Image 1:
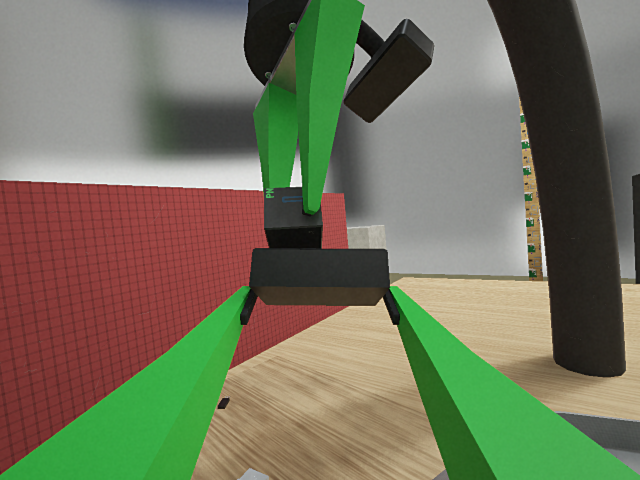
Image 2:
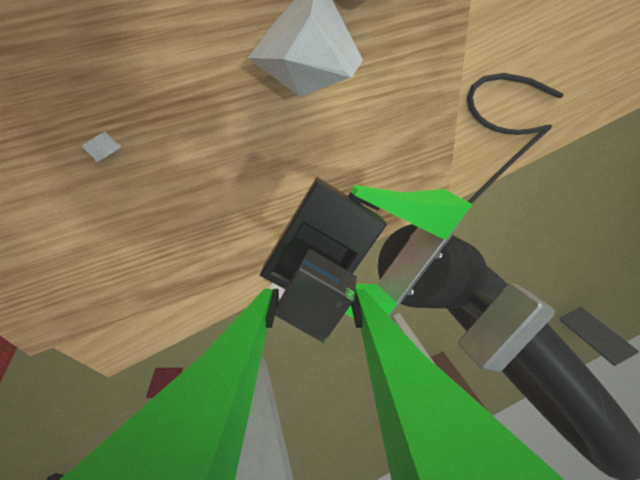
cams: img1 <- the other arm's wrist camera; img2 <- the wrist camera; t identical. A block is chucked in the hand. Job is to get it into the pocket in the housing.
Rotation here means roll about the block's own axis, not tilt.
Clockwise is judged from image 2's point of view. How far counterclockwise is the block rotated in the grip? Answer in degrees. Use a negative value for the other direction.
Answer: -29
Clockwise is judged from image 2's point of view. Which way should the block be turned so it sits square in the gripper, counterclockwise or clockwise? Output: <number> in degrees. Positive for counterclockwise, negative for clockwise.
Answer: 29
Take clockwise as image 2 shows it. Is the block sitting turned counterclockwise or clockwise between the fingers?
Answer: Clockwise
